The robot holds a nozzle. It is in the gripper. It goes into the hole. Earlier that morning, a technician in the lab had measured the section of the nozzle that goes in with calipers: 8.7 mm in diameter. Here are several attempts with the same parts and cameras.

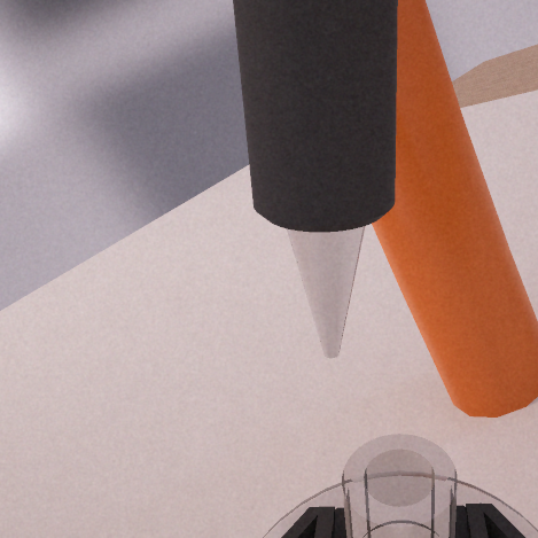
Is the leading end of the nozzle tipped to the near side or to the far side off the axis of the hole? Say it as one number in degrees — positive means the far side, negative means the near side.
-2.6

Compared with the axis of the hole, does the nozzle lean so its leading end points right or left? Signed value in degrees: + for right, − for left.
-2.2

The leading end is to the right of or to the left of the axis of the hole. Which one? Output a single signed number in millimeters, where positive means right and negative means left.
-7.4

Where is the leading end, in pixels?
(331, 353)

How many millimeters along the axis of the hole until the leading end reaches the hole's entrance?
19.8 mm

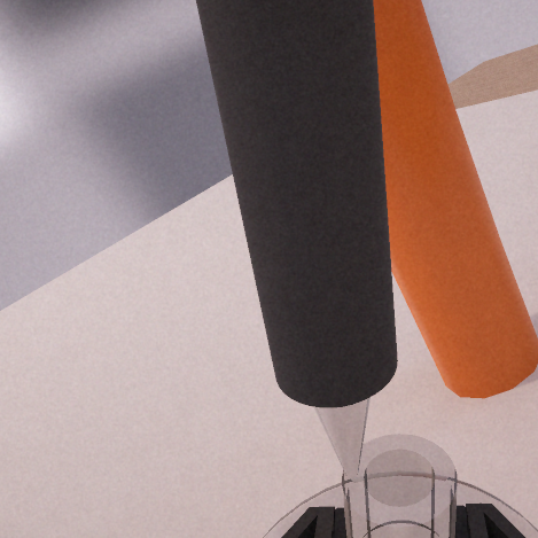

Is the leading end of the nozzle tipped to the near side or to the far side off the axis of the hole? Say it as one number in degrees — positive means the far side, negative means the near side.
1.8

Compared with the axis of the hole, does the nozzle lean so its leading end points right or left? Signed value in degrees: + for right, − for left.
2.1

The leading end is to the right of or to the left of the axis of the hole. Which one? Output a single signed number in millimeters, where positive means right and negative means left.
-6.2

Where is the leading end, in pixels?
(351, 472)

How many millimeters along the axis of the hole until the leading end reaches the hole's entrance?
0.2 mm

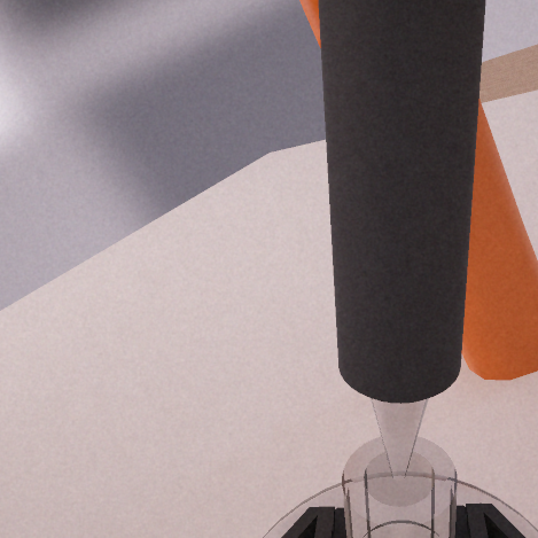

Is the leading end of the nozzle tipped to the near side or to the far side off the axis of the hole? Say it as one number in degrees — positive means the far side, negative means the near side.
-0.7

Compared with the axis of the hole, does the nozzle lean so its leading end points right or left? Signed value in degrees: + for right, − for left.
-1.3

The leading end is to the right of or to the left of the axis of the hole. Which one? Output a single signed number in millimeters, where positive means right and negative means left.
-0.1

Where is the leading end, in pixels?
(398, 475)

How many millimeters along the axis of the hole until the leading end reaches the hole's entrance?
0.2 mm

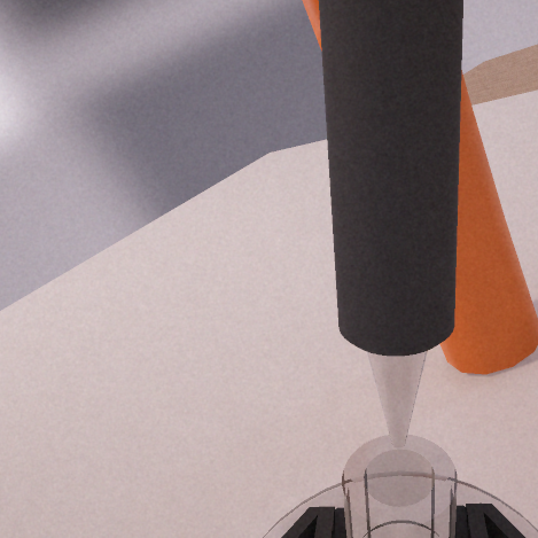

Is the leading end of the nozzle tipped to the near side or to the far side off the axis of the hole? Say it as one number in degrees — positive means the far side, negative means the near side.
-5.5

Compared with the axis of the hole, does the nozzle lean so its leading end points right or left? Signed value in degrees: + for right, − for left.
-0.4

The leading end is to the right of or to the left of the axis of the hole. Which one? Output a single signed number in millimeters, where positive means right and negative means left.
0.0

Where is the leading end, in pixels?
(398, 443)

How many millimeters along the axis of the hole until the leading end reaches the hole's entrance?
2.2 mm

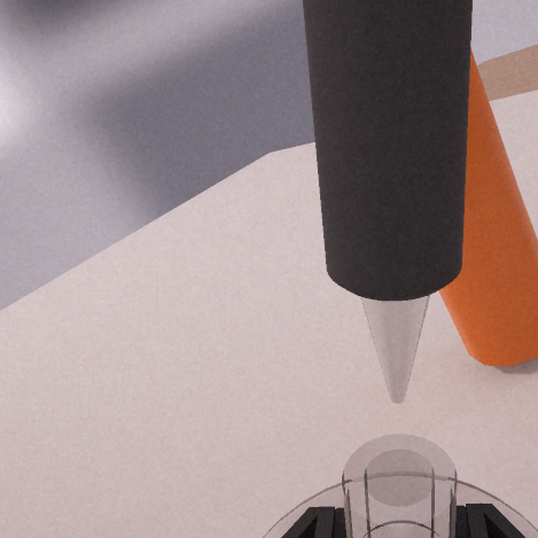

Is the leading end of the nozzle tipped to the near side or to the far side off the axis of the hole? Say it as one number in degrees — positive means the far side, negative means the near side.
0.0

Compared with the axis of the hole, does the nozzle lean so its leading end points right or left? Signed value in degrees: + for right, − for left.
0.0

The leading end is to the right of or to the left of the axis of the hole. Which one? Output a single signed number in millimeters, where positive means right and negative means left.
0.0

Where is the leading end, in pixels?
(397, 398)

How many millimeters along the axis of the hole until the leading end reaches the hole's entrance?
13.1 mm

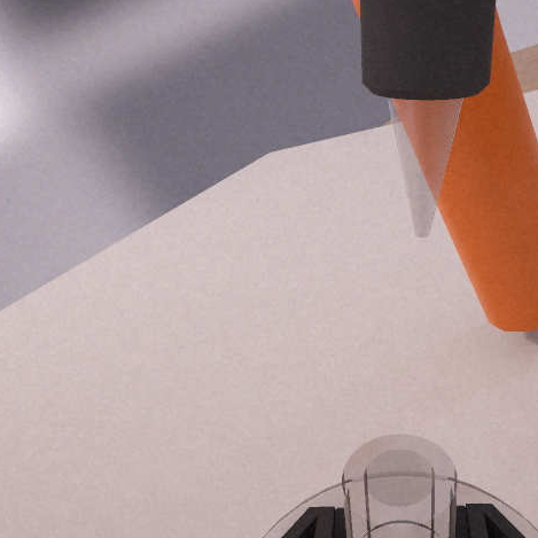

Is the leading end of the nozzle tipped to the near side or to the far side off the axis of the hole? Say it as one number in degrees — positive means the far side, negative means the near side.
-1.9

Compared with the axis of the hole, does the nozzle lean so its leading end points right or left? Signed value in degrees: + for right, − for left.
-1.1

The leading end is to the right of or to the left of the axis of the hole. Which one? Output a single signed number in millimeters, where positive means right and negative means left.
3.2

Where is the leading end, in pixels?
(422, 234)

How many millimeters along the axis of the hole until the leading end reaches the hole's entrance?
29.1 mm

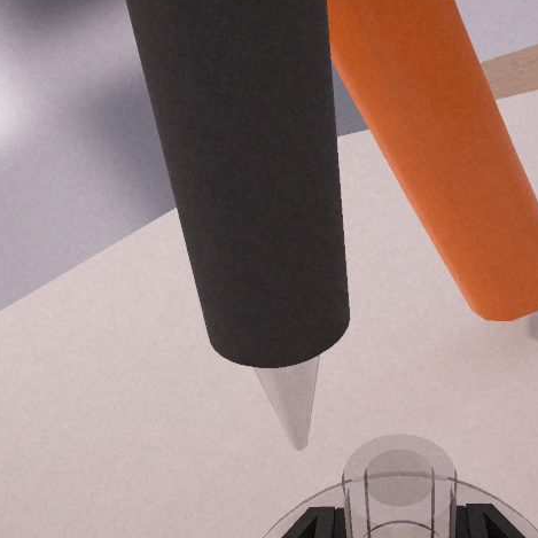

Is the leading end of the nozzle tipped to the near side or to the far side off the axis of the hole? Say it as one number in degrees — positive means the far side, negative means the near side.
3.7

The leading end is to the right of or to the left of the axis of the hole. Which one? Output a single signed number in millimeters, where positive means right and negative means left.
-11.9

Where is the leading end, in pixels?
(299, 444)

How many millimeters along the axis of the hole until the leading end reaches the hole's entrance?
9.2 mm

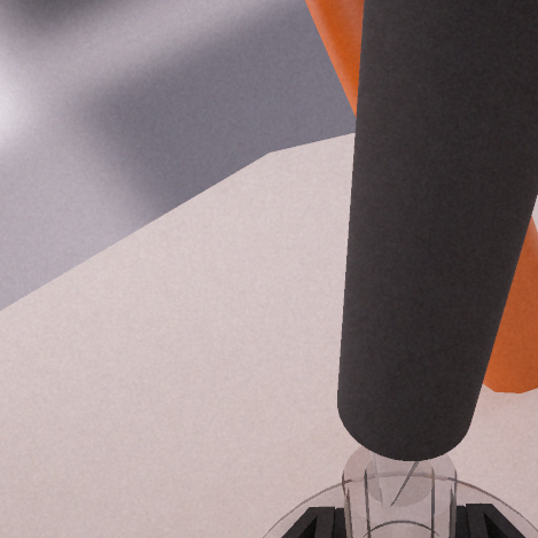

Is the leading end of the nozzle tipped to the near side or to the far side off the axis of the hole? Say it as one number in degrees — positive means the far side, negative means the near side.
8.3

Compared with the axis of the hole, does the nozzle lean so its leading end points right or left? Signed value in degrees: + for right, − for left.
-7.1

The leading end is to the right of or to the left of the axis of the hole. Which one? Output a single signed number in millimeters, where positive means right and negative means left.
-1.6

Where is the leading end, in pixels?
(387, 500)

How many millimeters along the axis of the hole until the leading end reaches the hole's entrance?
0.7 mm
